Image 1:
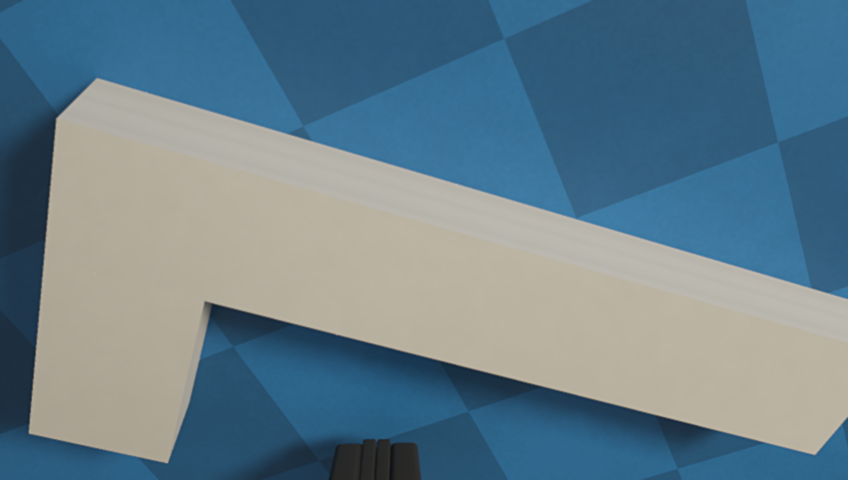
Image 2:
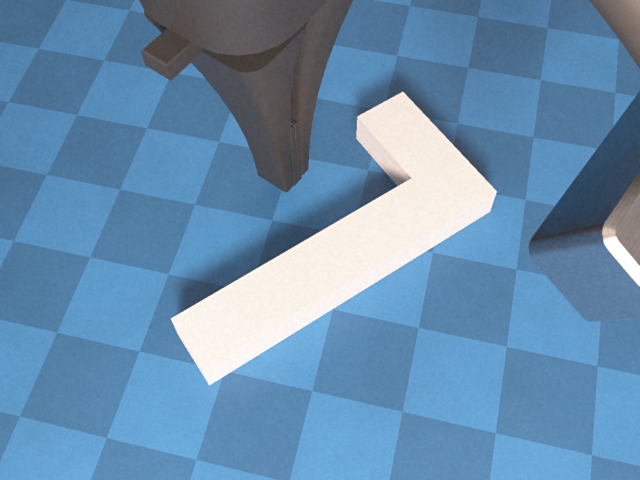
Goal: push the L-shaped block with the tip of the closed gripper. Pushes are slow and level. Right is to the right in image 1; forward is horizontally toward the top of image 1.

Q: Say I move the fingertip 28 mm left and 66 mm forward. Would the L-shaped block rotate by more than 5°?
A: Yes.

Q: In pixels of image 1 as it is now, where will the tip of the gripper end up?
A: [153, 127]
